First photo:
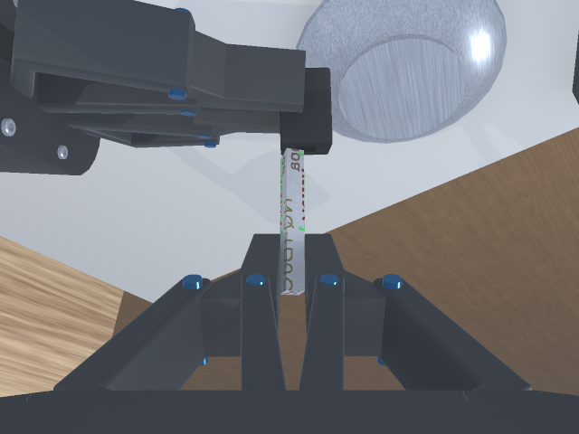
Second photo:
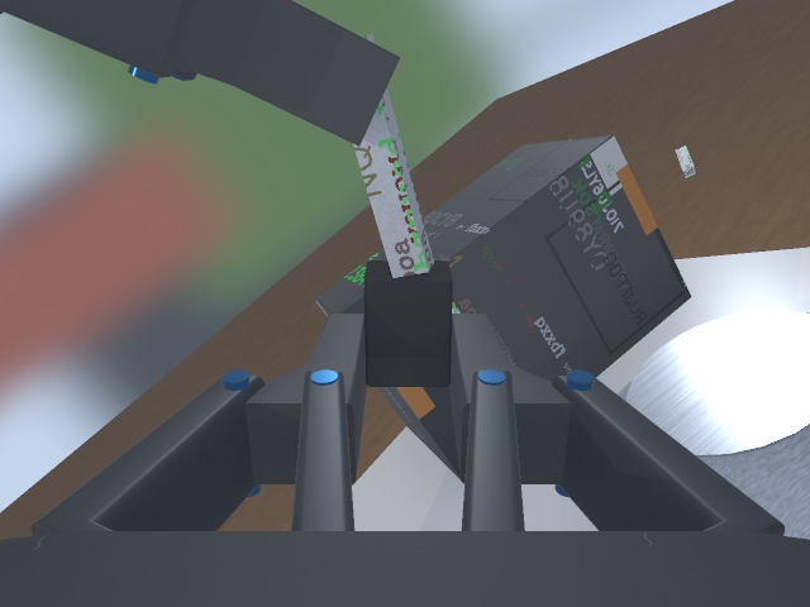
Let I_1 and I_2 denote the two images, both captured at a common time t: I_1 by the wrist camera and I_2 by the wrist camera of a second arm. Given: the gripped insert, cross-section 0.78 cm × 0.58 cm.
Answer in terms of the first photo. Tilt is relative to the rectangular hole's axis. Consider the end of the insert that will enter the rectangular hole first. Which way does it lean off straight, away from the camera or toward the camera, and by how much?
Away from the camera, 15°

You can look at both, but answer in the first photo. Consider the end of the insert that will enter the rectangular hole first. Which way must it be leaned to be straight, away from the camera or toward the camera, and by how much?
Toward the camera, 15°

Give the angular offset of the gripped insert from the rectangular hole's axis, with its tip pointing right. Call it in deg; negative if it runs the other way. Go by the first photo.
1

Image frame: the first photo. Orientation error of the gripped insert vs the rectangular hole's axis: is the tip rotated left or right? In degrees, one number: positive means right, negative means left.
1

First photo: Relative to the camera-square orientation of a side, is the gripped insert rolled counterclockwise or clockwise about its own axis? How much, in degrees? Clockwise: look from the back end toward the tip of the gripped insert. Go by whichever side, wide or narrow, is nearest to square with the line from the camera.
16 degrees clockwise

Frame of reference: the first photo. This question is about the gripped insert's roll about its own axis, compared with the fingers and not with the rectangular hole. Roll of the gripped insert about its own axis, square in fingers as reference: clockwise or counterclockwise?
clockwise

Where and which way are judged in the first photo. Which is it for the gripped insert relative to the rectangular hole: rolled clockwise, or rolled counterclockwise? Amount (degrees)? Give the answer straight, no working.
16 degrees clockwise

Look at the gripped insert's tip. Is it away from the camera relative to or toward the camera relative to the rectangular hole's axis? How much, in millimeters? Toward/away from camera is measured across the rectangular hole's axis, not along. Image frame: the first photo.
1.0 mm away

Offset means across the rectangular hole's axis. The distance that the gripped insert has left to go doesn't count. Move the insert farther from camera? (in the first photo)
No
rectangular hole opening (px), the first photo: [305, 149]
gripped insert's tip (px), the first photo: [292, 154]
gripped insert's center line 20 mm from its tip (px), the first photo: [292, 211]
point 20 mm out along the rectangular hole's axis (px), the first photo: [307, 209]
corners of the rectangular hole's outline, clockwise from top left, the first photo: [295, 146], [316, 146], [314, 151], [295, 152]
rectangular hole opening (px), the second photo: [408, 270]
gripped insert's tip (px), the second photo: [413, 270]
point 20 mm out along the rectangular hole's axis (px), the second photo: [408, 177]
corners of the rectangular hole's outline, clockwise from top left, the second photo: [388, 266], [427, 266], [428, 274], [388, 275]
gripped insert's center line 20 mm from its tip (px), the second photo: [387, 177]
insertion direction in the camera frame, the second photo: [0.00, 0.94, 0.33]
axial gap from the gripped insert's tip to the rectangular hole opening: 1.4 mm
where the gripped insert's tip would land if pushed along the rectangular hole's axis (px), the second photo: [413, 276]
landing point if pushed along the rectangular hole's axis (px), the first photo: [292, 150]

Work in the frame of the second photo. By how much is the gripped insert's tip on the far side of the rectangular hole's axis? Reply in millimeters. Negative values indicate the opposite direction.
-4.4

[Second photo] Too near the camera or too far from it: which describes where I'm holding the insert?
Too near the camera.

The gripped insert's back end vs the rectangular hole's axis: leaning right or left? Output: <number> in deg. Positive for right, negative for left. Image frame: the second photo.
-15

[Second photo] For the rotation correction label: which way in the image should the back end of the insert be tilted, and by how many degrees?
Right, 15°
